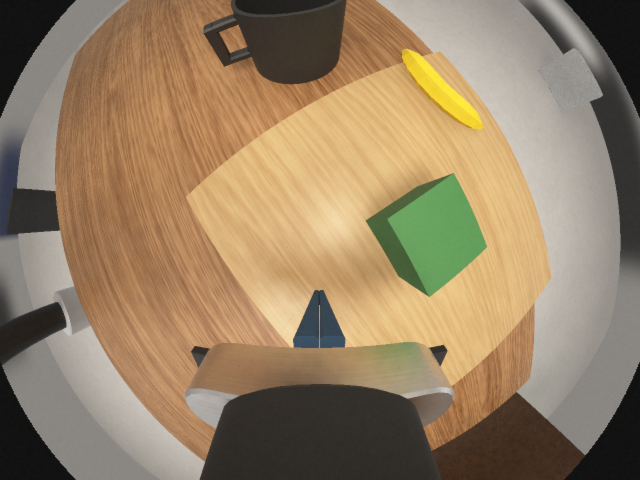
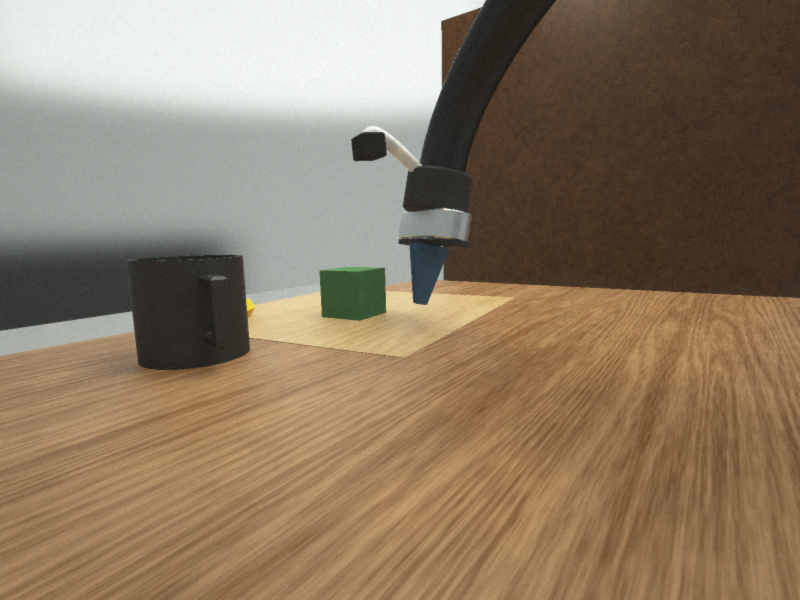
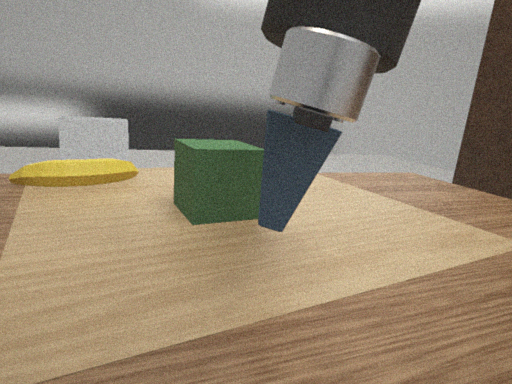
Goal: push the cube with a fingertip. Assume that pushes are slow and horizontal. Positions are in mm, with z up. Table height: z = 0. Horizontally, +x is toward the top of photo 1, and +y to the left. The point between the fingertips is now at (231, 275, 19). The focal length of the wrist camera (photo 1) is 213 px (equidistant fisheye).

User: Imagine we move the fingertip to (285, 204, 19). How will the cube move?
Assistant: It slides, and turns clockwise by about 20° (seen from above).
